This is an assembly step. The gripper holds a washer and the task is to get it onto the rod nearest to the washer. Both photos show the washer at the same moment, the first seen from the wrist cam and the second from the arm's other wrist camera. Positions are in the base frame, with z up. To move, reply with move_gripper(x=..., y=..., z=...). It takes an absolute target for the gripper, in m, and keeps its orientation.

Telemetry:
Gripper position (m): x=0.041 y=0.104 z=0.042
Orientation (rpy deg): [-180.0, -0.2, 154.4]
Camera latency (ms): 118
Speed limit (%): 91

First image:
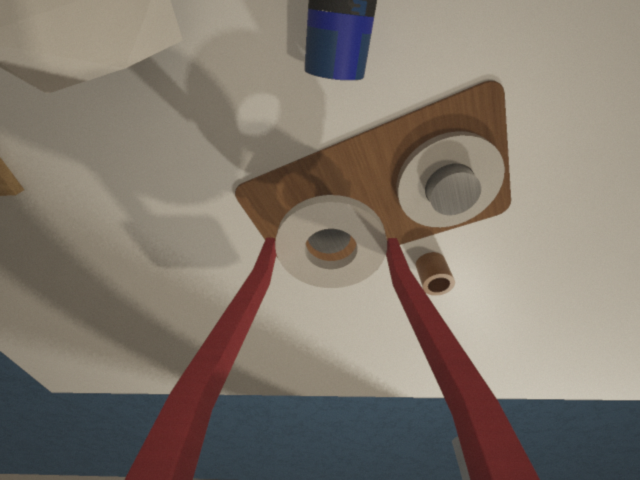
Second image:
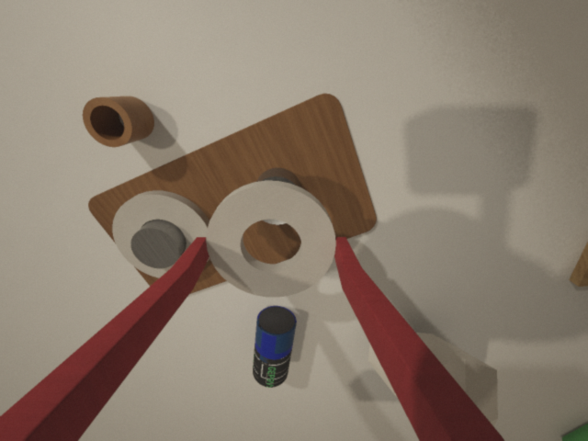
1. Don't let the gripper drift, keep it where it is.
move_gripper(x=0.041, y=0.104, z=0.042)
